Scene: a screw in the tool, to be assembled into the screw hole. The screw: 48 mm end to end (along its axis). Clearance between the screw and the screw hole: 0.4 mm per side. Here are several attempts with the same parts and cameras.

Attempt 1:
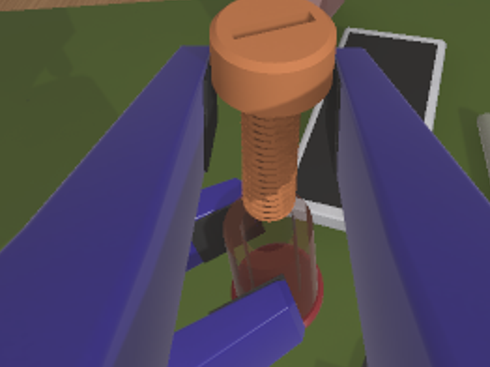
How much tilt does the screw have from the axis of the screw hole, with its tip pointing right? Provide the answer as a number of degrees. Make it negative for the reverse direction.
-6
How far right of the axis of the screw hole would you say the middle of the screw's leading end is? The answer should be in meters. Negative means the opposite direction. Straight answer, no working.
0.0010
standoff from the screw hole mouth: 0.0113 m

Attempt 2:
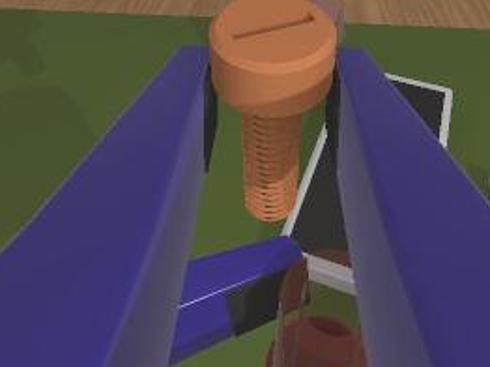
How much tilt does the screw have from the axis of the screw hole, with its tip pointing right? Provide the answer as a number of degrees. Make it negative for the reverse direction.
2
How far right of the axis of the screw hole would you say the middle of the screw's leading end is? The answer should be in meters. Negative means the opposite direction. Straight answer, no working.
-0.0156
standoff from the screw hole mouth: 0.0006 m

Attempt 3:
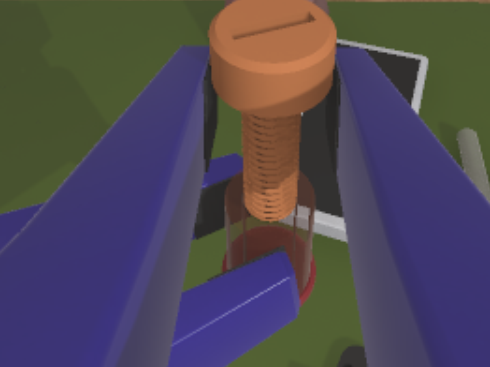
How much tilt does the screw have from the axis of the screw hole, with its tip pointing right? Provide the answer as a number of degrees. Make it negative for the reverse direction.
0
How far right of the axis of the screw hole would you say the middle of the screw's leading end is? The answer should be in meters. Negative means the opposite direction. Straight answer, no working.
0.0001
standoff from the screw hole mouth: 0.0050 m

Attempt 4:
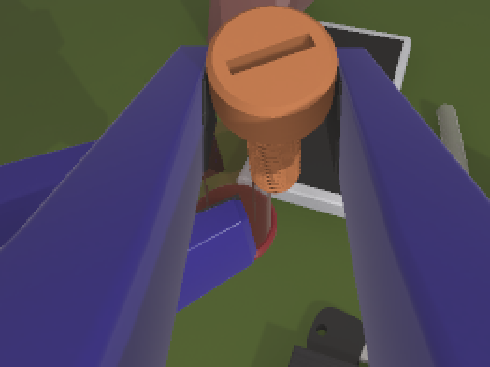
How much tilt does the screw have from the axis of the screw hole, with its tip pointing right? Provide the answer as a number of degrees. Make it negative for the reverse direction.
2
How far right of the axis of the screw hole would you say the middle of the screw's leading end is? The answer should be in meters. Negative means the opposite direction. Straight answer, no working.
0.0111
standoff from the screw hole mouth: 0.0016 m

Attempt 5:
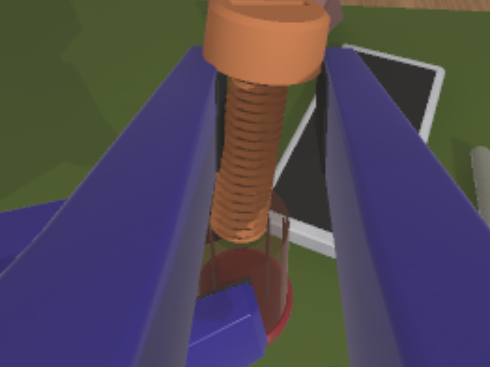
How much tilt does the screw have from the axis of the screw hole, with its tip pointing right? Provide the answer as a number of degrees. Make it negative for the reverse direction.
-9
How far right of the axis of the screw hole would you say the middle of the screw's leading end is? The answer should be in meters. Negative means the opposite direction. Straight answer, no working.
-0.0003
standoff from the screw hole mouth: 0.0019 m

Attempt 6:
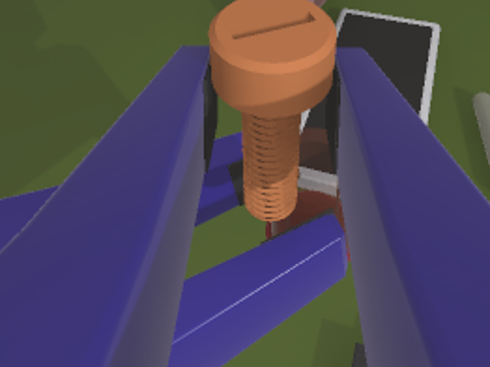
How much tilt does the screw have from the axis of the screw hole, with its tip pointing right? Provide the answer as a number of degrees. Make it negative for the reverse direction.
-1
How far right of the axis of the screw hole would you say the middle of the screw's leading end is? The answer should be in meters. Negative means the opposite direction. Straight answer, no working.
-0.0100
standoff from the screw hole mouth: 0.0013 m

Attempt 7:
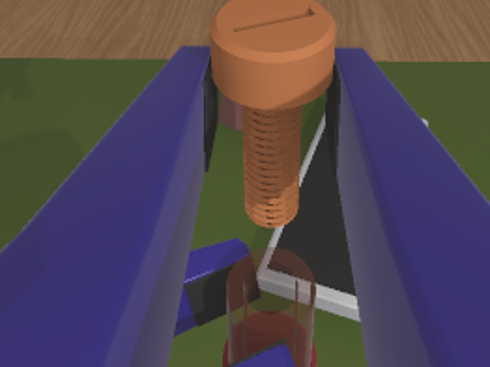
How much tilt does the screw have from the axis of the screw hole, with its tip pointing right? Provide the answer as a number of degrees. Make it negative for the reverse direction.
0
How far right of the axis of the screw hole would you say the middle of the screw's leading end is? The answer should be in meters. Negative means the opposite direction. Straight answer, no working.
-0.0002
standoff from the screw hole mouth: 0.0249 m

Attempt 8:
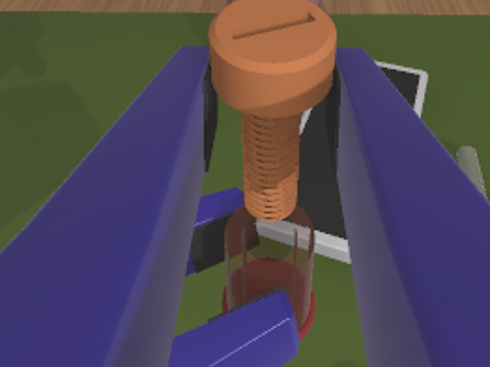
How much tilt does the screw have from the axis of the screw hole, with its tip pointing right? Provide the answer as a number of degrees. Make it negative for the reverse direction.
0
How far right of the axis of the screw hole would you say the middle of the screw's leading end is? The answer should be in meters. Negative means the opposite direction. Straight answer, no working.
0.0000
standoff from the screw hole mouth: 0.0129 m
